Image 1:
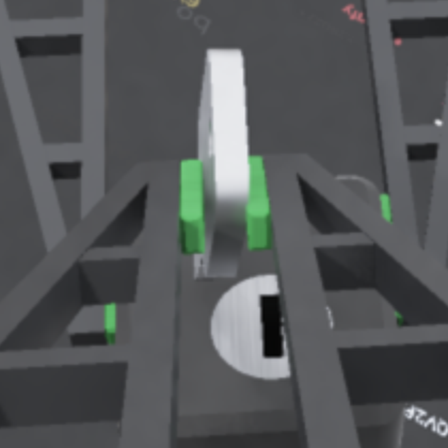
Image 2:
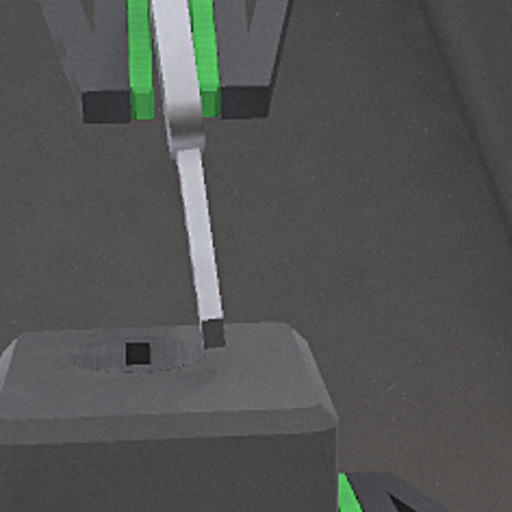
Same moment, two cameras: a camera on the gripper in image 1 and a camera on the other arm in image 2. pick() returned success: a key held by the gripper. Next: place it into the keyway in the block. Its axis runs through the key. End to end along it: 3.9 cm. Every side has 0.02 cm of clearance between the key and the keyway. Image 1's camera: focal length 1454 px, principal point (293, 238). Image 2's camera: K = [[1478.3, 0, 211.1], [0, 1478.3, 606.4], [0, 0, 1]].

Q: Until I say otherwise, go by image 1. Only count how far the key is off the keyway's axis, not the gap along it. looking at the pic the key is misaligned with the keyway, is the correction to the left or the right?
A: to the right
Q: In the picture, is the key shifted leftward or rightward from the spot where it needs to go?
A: It's shifted leftward.
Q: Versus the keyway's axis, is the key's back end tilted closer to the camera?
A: yes
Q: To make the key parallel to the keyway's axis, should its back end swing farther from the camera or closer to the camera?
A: farther
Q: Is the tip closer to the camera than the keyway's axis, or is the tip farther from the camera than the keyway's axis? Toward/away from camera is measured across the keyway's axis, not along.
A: farther
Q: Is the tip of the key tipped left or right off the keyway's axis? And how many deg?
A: 6° left
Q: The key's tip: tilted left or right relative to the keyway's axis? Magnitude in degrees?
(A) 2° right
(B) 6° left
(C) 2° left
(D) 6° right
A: B
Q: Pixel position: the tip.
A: (203, 271)
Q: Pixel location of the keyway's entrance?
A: (271, 325)
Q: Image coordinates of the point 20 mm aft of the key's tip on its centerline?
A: (215, 202)
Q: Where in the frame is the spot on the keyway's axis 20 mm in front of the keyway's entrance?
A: (270, 229)
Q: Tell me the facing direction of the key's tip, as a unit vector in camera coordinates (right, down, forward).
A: [-0.12, 0.40, 0.91]
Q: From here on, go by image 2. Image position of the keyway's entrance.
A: (138, 353)
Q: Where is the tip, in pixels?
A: (214, 347)
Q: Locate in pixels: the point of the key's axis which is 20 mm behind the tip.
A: (186, 144)
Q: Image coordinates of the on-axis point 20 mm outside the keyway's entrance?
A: (128, 160)
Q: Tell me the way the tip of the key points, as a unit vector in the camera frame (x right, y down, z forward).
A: [0.14, 0.96, 0.22]
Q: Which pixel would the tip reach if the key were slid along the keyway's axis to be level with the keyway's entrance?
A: (215, 368)
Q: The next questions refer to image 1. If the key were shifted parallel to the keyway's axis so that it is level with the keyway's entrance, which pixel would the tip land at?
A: (204, 281)
